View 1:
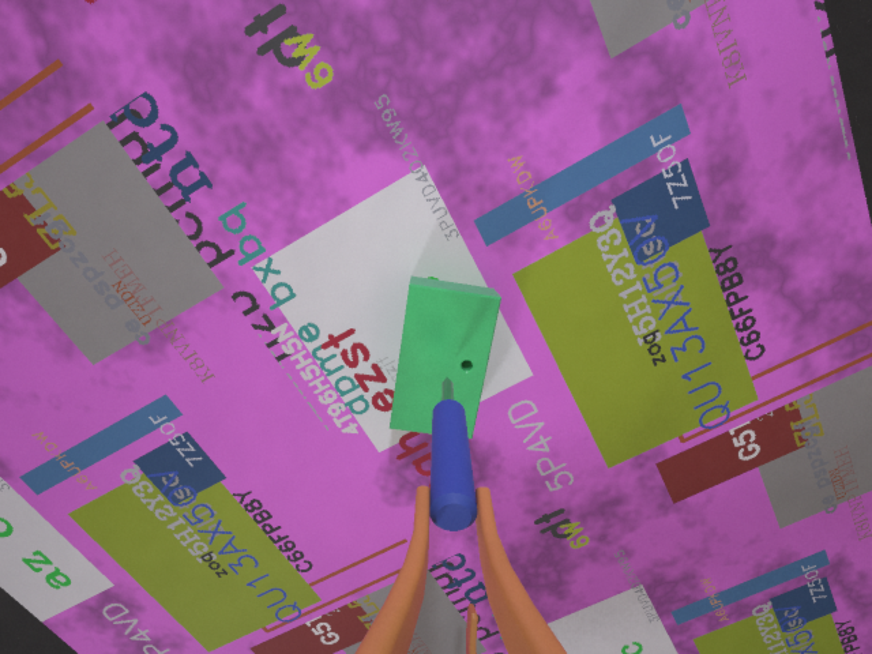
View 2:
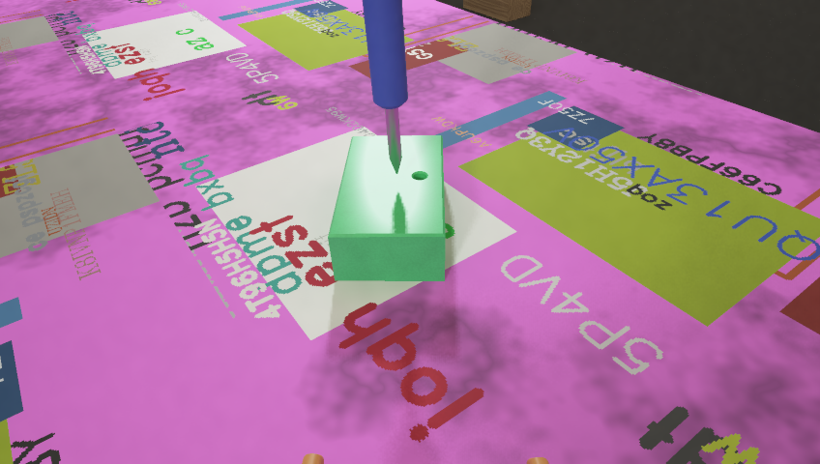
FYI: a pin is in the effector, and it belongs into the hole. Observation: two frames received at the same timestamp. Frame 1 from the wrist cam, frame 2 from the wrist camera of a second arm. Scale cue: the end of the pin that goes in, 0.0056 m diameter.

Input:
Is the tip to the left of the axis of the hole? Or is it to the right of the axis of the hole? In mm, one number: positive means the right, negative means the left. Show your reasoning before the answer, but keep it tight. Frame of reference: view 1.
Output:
Tip at [447, 377], hole at [466, 366]
Gap along the axis ≈ 4.9 mm
Pushed straight in, it lands at [446, 373]
Its miss has a component of 21.4 px to the left
Scale that way ≈ 1.89 px/mm
Offset = 21.4 / 1.89 = 11.3 mm
=> -11.3
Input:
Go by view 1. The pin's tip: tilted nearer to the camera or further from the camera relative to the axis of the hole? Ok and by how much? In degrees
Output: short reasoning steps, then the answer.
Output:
If it were straight, the pin would be seen about 24° from end-on
It's seen about 26° from end-on
Its tail end leans 26 - 24 = 2° further from the camera, so its tip points nearer to the camera
=> 2° nearer
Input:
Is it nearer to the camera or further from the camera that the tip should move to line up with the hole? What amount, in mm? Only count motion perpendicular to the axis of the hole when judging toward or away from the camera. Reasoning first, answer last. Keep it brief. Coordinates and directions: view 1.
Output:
View 1: tip at [447, 377], hole at [466, 366]
View 2: tip at [397, 173], hole at [419, 175]
Let g be the gap along the axis, d the offset away from view 1's camera, and s the offset to the right in view 1
s ≈ -11.3 mm
In view 1 it looks 3.0 mm out along the axis: 0.39 g + 0.92 d + 0.06 s = 3.0
In view 2 it looks 1.2 mm out along the axis: 0.84 g - 0.51 d + 0.17 s = 1.2
Solving: g = 4.9 mm, d = 1.9 mm
=> 1.9 mm nearer
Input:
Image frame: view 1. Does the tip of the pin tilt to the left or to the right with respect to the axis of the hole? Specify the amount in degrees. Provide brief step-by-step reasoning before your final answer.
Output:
Tip at [447, 377]
50 mm back along its center line: [449, 432]
If it were straight, that would be at [453, 428]
The difference has a component of 4.5 px to the left
At about 2.52 px/mm, that's 4.5 / 2.52 = 1.8 mm
Its tail end leans asin(1.8 / 50) = 2° that way, so its tip points to the right
=> 2° right
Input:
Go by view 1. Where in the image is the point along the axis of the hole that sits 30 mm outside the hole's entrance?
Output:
[473, 391]
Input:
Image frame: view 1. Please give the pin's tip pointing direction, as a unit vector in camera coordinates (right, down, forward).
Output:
[0.01, -0.31, 0.95]
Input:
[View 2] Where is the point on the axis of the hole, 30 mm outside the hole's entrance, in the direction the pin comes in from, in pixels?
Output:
[418, 115]
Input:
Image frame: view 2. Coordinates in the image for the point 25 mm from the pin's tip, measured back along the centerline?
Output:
[392, 123]
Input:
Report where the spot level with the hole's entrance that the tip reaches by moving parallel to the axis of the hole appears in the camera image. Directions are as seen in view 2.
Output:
[397, 182]
